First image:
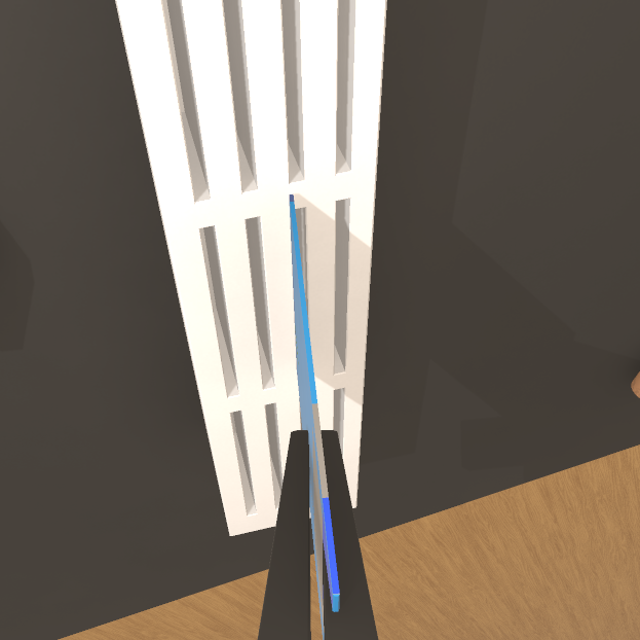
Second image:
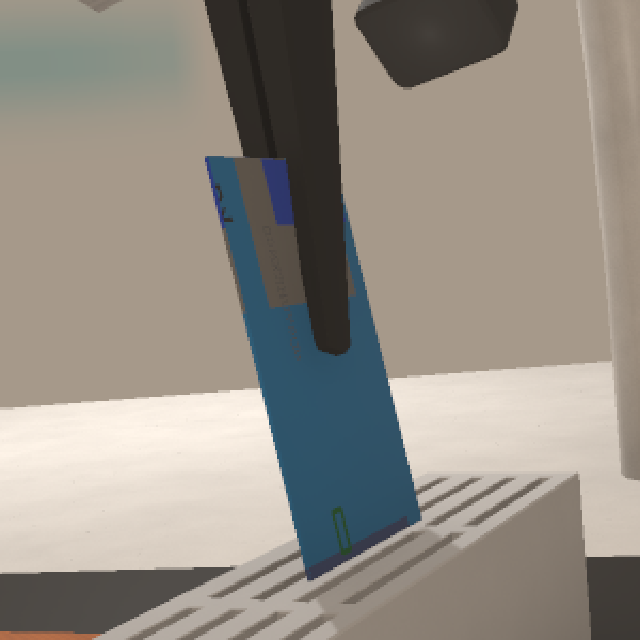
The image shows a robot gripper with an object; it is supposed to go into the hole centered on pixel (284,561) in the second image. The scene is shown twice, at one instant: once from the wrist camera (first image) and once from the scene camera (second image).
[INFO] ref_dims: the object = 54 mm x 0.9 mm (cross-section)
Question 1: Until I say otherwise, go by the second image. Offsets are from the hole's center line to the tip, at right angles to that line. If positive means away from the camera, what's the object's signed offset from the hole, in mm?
-3 mm
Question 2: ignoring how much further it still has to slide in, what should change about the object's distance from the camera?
make it farther
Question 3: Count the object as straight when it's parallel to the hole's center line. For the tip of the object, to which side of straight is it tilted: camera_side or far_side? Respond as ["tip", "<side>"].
["tip", "camera_side"]
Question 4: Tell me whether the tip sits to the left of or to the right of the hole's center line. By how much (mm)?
19 mm right
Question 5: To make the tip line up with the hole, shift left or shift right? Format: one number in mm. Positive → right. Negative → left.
-19
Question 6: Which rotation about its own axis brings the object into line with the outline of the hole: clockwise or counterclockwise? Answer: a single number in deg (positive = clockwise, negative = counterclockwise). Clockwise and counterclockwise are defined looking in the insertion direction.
0
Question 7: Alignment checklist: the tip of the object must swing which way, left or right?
left
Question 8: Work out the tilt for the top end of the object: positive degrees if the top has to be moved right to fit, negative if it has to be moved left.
+9°
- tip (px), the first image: (295, 292)
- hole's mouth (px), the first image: (222, 322)
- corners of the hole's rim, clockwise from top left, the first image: (200, 229), (214, 226), (239, 395), (228, 397)
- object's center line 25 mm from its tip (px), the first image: (303, 374)
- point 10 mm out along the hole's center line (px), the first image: (230, 353)
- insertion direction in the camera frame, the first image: [-0.20, -0.75, 0.63]
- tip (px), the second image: (369, 548)
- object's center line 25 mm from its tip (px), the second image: (342, 434)
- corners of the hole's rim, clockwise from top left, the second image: (207, 597), (337, 530), (349, 530), (220, 597)
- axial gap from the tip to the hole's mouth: 2 mm
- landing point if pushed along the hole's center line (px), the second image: (370, 555)
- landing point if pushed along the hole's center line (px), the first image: (293, 287)
